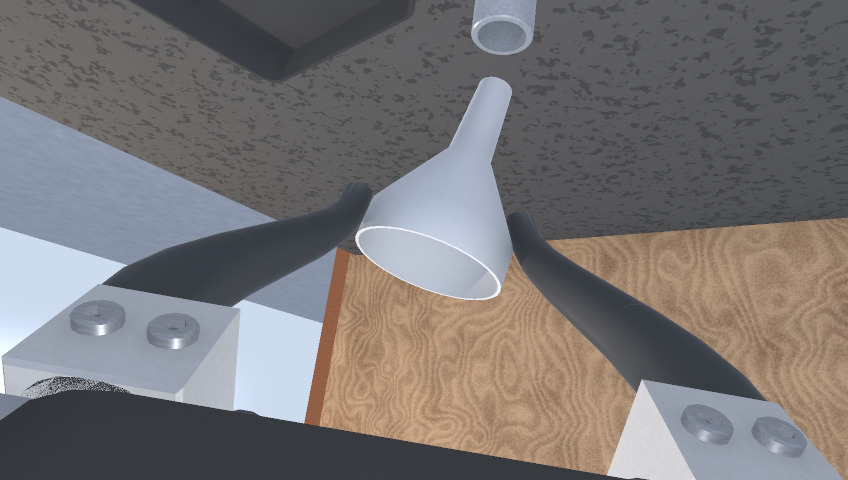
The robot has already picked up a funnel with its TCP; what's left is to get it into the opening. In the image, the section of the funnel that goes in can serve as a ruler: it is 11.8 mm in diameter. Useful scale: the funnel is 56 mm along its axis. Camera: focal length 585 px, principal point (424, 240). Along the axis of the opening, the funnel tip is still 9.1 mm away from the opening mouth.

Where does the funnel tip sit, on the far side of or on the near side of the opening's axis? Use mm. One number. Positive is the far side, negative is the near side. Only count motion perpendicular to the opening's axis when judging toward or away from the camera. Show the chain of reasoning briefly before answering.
Tip at (495, 88), opening at (501, 36)
Gap along the axis ≈ 9.1 mm
Pushed straight in, it lands at (498, 60)
Its miss has a component of 24.0 px to the far side
Scale that way ≈ 2.27 px/mm
Offset = 24.0 / 2.27 = 10.6 mm
So: 10.6

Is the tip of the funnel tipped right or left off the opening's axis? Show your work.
Tip at (495, 88)
50 mm back along its center line: (435, 244)
If it were straight, that would be at (476, 260)
The difference has a component of 42.3 px left
At about 4.02 px/mm, that's 42.3 / 4.02 = 10.5 mm
Its tail end leans asin(10.5 / 50) = 12° that way, so its tip points right
So: Right

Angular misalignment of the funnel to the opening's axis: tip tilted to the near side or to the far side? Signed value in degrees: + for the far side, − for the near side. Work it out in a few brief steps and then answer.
If it were straight, the funnel would be seen about 58° from end-on
It's seen about 52° from end-on
Its tail end leans 58 - 52 = 6° to the near side, so its tip points to the far side
So: 6
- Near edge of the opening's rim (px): (503, 20)
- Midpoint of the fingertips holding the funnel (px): (439, 207)
